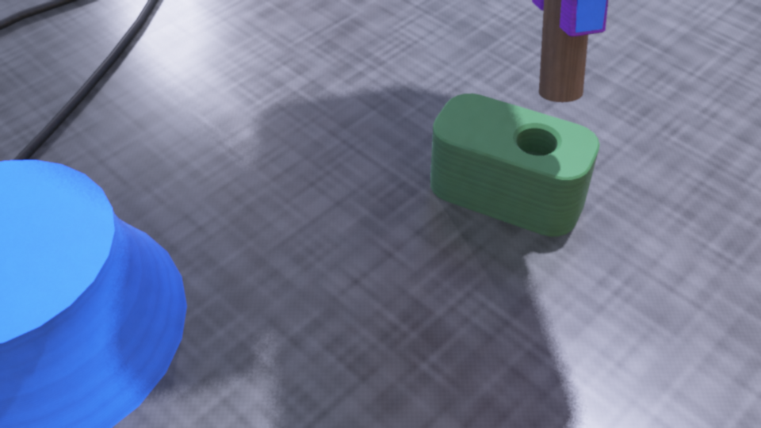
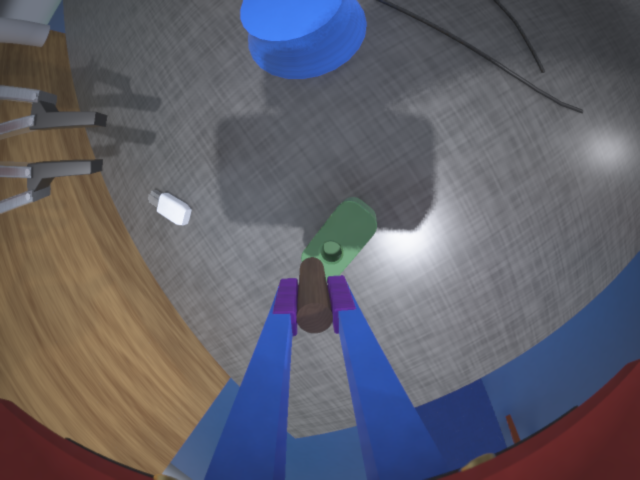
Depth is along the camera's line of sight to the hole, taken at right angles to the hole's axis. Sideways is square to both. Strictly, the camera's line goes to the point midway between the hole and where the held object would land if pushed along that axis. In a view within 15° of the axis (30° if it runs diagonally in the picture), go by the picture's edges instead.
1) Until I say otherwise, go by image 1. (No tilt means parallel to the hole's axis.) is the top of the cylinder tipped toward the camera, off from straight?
no

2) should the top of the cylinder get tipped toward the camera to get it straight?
yes

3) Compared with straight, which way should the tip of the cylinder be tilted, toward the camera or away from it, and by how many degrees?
Away from the camera, 13°

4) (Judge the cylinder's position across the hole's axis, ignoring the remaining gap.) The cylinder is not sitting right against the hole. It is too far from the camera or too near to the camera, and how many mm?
Too near to the camera, by 4.9 mm.

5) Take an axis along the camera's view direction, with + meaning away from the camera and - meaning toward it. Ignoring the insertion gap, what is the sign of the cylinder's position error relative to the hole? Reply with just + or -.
-

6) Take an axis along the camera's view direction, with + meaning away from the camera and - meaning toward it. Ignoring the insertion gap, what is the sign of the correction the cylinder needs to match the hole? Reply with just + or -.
+

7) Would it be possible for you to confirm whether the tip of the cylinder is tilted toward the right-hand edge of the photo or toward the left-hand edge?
It is tilted toward the right-hand edge.

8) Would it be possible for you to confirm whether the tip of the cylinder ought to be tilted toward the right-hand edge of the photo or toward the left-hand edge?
It ought to be tilted toward the left-hand edge.

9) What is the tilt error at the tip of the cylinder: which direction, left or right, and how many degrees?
Right, 6°

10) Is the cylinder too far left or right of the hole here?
right

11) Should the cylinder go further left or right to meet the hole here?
left

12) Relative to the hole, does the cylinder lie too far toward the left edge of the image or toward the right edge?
It lies too far toward the right edge.
